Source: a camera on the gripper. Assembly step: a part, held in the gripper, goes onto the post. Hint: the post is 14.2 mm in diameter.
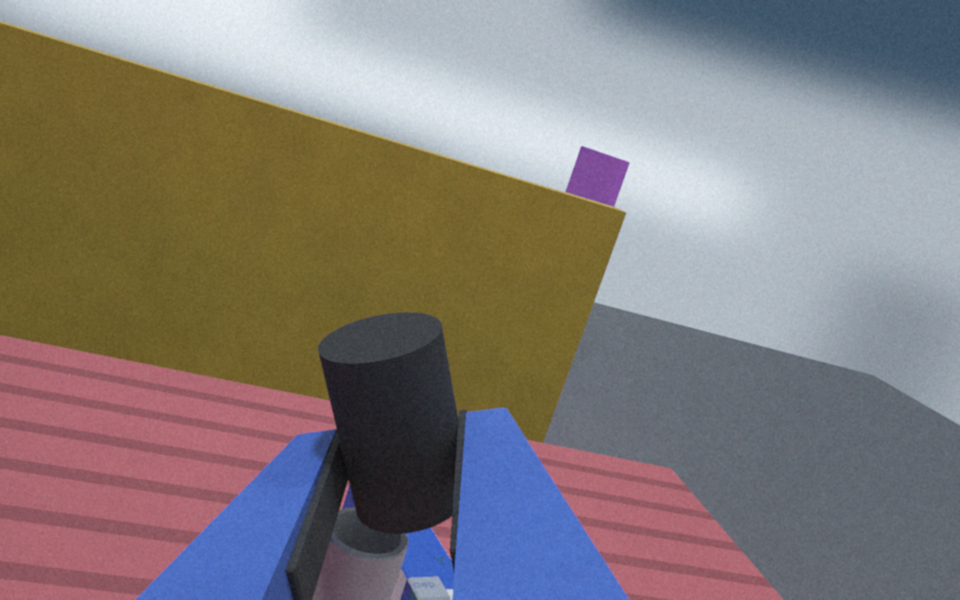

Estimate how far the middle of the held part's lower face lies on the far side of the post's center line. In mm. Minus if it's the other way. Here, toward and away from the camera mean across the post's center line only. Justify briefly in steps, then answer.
Leading end at (413, 498), post at (367, 531)
Gap along the axis ≈ 7.8 mm
Pushed straight on, it lands at (400, 538)
Its miss has a component of 2.9 px farther from the camera
Scale that way ≈ 3.4 px/mm
Offset = 2.9 / 3.4 = 0.9 mm
Answer: 0.9
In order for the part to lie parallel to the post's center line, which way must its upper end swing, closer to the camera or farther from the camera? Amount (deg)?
7° farther
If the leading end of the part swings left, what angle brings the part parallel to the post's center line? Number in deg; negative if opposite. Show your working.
Leading end at (413, 498)
20 mm back along its center line: (391, 388)
If it were straight, that would be at (449, 388)
The difference has a component of 55.0 px left
At about 6.41 px/mm, that's 55.0 / 6.41 = 8.6 mm
Its upper end leans asin(8.6 / 20) = 25° that way, so its leading end points right
Answer: 25
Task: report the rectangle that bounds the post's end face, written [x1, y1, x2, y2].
[324, 506, 408, 559]
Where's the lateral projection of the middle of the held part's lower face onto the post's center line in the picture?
(380, 490)
